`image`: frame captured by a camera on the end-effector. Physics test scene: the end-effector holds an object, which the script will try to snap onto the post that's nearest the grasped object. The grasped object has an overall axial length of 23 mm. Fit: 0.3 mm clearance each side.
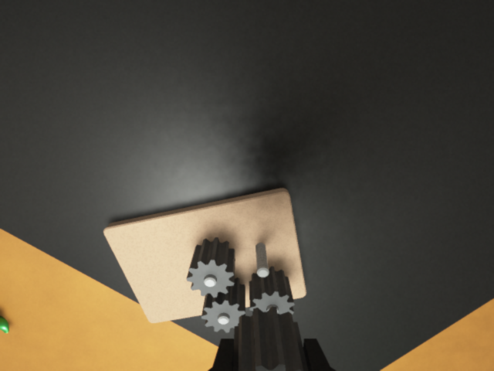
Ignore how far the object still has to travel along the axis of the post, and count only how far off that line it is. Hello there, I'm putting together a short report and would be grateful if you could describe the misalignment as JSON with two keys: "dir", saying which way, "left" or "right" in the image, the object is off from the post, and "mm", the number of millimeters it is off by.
{"dir": "left", "mm": 1}
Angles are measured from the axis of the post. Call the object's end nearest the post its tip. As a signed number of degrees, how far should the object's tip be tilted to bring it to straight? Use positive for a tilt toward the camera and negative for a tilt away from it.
-3°
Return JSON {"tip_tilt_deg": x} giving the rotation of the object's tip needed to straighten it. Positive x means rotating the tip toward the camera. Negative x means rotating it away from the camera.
{"tip_tilt_deg": -3}
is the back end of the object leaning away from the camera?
yes
